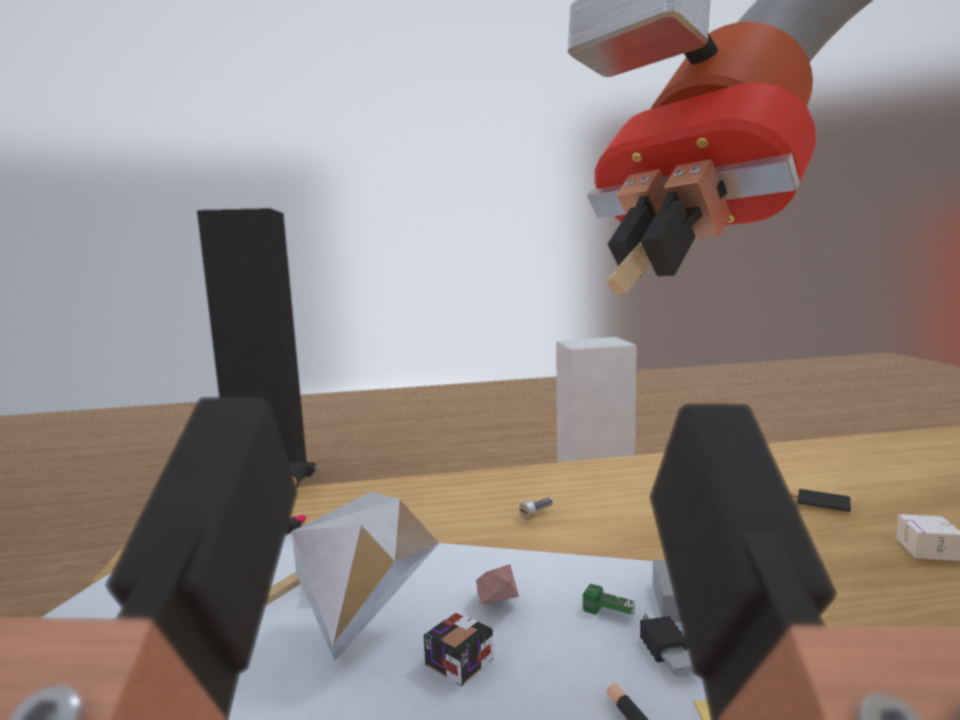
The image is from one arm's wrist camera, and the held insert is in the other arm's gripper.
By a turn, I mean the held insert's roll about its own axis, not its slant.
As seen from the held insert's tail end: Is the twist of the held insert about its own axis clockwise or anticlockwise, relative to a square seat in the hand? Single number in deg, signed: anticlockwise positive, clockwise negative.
-23
